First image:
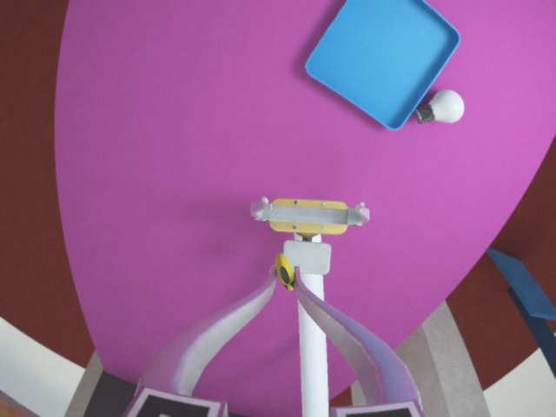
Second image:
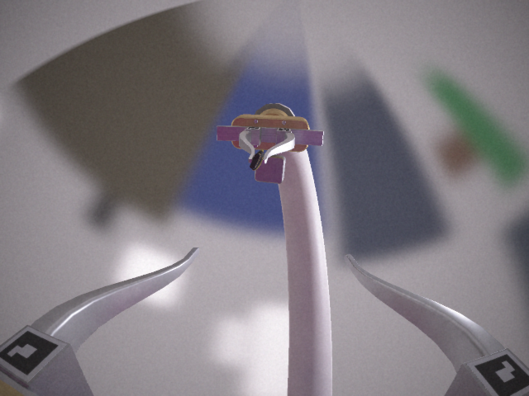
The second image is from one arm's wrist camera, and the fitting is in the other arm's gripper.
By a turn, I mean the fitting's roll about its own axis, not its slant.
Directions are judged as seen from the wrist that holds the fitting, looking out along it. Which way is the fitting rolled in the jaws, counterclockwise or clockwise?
counterclockwise
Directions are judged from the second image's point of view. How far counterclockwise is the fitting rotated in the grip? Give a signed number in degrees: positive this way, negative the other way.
-22
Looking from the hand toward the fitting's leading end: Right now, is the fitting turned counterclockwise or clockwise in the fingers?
counterclockwise
